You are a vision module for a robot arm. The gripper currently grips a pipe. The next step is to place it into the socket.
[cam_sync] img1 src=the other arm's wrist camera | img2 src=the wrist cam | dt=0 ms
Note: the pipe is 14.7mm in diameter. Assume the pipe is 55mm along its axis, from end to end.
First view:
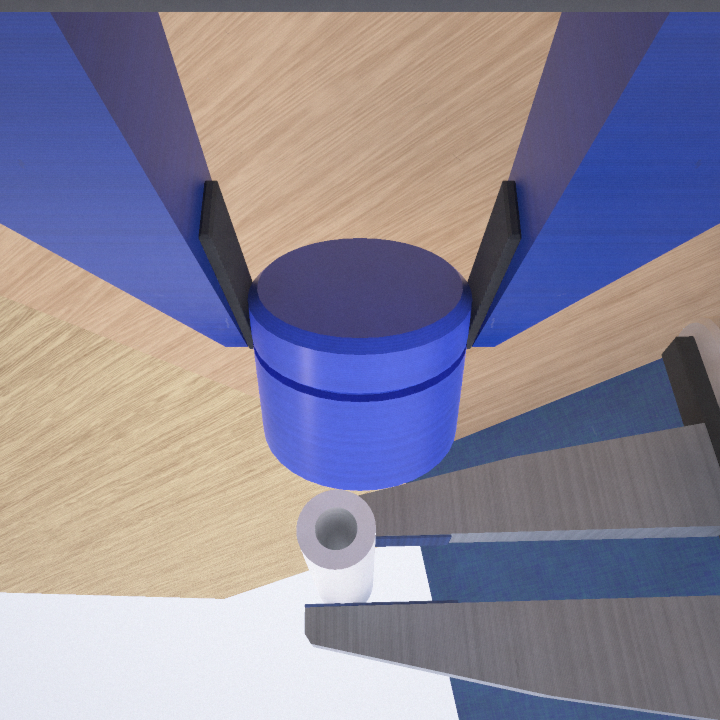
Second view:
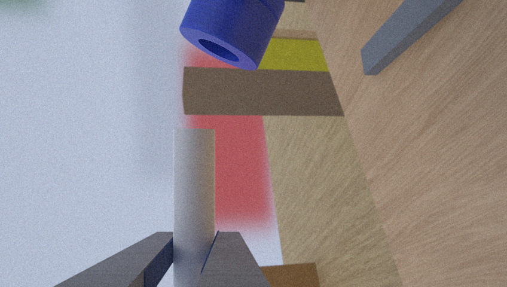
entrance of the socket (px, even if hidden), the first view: (359, 419)
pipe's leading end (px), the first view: (336, 528)
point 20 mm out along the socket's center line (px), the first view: (359, 507)
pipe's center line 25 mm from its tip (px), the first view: (341, 557)
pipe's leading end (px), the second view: (194, 129)
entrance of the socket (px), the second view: (218, 50)
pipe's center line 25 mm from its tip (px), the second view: (194, 198)
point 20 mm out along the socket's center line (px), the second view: (195, 104)
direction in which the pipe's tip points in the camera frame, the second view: [0.00, -1.00, 0.00]
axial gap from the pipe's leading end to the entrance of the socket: 2.8 cm
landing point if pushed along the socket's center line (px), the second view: (226, 57)
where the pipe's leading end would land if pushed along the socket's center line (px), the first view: (331, 410)

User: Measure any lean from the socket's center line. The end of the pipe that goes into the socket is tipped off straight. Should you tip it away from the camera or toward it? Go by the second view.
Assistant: toward

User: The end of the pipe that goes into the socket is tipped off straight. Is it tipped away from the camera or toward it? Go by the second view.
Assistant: away

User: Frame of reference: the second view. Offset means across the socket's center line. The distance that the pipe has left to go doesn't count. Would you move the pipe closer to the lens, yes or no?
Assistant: Yes

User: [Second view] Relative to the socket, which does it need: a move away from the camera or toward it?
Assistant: toward

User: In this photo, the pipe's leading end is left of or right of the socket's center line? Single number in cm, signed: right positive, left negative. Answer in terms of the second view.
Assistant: +0.3

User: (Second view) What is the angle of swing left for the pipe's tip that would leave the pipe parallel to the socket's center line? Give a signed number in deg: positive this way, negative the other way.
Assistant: -23

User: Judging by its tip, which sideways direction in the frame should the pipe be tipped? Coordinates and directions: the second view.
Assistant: Right

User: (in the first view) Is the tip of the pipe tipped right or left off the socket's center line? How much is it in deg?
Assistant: 1° left
